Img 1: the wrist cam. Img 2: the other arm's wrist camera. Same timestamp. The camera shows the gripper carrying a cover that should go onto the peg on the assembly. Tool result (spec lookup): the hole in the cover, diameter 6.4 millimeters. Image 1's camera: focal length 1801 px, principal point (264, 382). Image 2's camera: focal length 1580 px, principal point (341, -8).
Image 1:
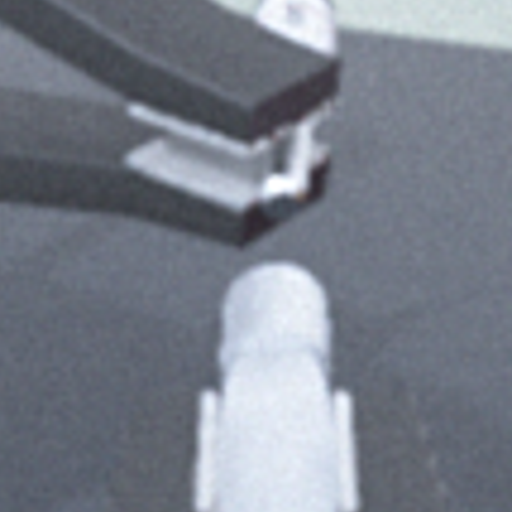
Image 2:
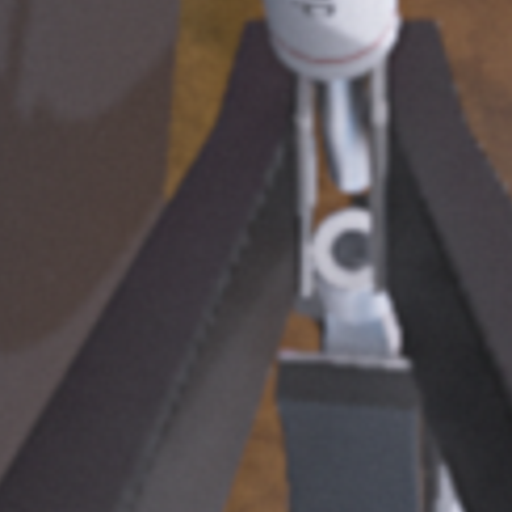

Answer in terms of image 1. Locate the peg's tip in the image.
(282, 202)

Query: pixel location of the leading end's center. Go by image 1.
(275, 309)

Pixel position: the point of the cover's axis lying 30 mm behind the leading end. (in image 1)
(276, 447)

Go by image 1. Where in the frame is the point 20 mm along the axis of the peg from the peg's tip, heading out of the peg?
(277, 270)

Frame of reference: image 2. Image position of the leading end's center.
(353, 249)

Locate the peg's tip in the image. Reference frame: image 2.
(351, 171)

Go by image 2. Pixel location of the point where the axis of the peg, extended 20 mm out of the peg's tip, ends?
(359, 230)

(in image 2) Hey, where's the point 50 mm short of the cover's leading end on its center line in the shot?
(366, 345)

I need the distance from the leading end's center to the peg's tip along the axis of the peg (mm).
28 mm

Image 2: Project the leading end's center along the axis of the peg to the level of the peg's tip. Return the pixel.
(341, 170)

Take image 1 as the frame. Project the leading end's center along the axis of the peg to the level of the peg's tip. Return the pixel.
(282, 211)

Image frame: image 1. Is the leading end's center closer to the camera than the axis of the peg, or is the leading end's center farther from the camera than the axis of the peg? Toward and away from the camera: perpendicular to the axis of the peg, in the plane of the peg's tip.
Farther

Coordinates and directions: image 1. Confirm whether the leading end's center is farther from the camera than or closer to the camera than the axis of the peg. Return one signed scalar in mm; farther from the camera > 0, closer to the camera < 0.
1

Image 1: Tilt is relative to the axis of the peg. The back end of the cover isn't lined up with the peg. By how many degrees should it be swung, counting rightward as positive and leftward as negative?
-2°

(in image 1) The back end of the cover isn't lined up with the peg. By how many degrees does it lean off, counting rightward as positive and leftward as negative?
+2°

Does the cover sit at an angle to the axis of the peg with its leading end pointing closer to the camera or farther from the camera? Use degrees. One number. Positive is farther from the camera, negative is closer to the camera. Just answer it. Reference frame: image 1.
0
